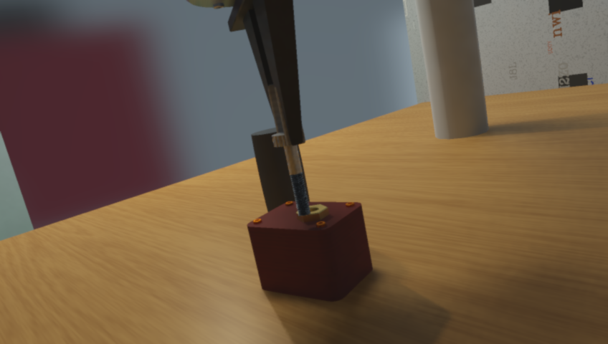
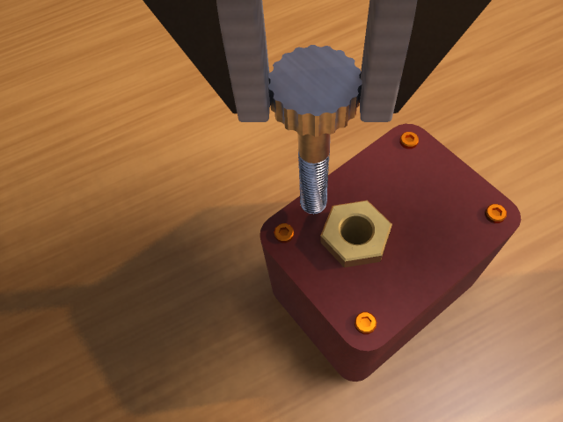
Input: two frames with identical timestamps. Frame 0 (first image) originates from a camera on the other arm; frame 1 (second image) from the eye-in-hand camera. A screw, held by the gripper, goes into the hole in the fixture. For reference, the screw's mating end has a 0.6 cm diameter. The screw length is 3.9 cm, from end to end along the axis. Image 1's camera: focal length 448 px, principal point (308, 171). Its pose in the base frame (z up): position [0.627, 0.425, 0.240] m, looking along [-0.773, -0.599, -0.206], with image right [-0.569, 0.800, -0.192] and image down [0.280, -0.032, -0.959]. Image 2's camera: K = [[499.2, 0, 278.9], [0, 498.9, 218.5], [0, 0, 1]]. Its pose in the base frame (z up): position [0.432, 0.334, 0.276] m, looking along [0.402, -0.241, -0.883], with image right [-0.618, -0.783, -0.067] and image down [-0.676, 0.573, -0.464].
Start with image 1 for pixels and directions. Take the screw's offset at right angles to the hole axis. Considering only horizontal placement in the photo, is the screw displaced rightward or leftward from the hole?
It's displaced leftward.
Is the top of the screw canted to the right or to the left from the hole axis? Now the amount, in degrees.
0 deg
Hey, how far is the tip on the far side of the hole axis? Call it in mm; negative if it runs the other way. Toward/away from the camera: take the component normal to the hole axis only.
-10
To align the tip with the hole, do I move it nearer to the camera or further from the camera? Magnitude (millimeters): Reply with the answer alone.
10 mm further
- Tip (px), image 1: (304, 214)
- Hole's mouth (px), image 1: (311, 209)
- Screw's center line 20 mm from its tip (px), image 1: (295, 172)
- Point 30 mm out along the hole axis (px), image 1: (299, 149)
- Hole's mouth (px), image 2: (356, 229)
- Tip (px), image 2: (313, 203)
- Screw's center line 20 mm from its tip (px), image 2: (313, 150)
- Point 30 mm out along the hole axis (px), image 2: (369, 147)
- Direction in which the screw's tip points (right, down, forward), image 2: [0.05, 0.46, 0.88]
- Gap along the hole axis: 1 mm
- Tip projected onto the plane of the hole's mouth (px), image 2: (313, 206)
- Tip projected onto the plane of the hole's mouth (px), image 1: (305, 217)
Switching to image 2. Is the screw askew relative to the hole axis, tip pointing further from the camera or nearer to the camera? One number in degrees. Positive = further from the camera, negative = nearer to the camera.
0
